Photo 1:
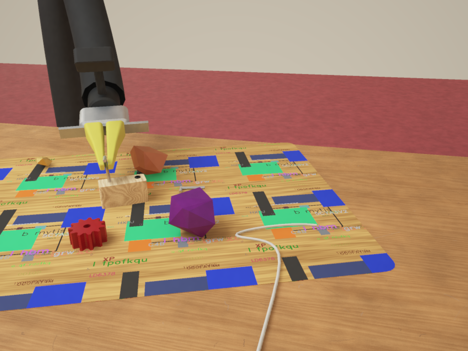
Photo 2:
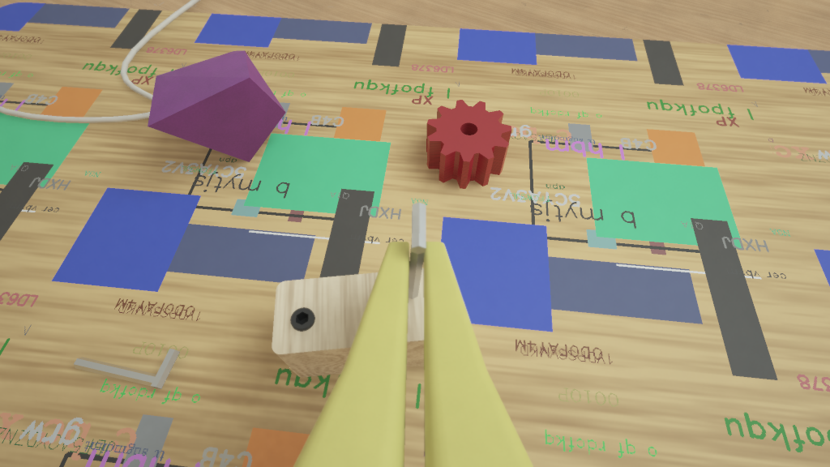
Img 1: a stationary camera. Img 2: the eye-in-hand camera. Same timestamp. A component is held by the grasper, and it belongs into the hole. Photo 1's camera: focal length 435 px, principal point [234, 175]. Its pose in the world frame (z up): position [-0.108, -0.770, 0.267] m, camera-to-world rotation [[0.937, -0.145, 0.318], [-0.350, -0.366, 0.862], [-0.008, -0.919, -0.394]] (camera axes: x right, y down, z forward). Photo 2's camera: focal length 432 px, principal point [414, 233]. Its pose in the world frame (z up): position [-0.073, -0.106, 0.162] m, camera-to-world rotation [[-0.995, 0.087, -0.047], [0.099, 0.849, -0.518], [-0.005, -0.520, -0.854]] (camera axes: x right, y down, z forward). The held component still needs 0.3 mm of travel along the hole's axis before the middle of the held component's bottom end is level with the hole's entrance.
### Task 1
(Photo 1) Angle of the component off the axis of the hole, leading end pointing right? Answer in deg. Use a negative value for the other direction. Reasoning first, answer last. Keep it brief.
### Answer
Leading end at [109, 181]
30 mm back along its center line: [105, 162]
If it were straight, that would be at [107, 162]
The difference has a component of 1.4 px left
At about 0.74 px/mm, that's 1.4 / 0.74 = 1.9 mm
Its top leans asin(1.9 / 30) = 4° that way, so its leading end points right
So: 4
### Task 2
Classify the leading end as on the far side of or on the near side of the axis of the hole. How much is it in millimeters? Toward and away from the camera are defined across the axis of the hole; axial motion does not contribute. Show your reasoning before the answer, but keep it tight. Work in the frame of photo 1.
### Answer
Photo 1: leading end at [109, 181], hole at [137, 176]
Photo 2: leading end at [412, 293], hole at [302, 318]
Let g be the gap along the axis, d the offset away from photo 1's camera, and s the offset to the right in photo 1
s ≈ -40.0 mm
In photo 1 it looks -3.7 mm out along the axis: 0.92 g + 0.38 d + 0.01 s = -3.7
In photo 2 it looks -14.8 mm out along the axis: 0.42 g - 0.73 d + 0.54 s = -14.8
Solving: g = 0.2 mm, d = -9.2 mm
So: Near side, 9.2 mm
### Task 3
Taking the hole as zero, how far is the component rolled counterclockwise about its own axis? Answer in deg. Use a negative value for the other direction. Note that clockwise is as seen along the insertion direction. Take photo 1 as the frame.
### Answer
-6
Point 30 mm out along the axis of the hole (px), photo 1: [135, 157]
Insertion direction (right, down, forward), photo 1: [0.01, 0.92, 0.39]
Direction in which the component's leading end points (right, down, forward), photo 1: [0.07, 0.91, 0.41]
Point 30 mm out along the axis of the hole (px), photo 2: [279, 283]
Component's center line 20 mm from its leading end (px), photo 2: [415, 269]
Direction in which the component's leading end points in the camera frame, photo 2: [-0.06, 0.52, 0.85]
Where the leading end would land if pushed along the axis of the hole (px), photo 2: [412, 293]
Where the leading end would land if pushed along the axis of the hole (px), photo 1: [109, 182]
